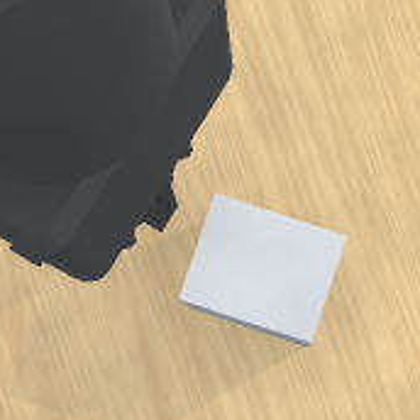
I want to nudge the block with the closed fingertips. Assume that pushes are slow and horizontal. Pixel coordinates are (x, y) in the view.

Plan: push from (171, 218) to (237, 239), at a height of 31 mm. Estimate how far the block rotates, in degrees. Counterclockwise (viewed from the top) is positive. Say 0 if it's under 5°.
-16

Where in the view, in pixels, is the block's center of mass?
(263, 274)

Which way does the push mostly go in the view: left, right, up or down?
right
